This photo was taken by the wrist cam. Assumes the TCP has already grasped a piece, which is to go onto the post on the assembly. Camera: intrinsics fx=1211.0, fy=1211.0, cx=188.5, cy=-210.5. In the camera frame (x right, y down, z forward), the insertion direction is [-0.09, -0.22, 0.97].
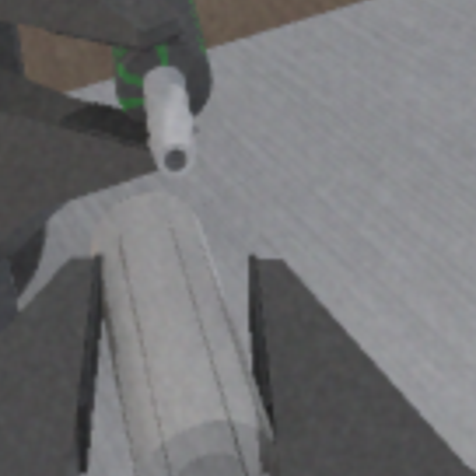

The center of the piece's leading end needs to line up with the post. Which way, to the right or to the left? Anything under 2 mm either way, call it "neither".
Right
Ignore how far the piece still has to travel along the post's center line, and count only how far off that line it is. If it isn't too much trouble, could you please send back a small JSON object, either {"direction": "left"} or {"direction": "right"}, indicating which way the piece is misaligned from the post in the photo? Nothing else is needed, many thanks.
{"direction": "left"}
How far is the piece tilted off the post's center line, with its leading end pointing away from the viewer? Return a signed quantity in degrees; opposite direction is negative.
0
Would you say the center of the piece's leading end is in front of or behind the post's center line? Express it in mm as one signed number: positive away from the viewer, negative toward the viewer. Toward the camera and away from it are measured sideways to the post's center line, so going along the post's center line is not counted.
1.4
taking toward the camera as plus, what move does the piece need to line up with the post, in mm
+1.4 mm
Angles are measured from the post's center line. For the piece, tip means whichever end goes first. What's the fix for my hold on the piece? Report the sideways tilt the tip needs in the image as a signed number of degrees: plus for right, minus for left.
6°
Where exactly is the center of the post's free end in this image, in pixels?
(175, 160)
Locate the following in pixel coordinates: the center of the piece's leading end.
(146, 241)
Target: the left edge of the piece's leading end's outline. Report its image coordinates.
(91, 252)
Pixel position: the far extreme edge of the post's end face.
(177, 177)
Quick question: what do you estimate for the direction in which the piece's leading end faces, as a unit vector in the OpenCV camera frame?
[-0.18, -0.21, 0.96]
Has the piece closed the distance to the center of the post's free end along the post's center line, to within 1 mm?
No
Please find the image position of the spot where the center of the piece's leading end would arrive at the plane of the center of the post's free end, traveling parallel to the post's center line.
(140, 177)
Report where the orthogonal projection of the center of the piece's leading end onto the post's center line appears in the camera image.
(185, 222)
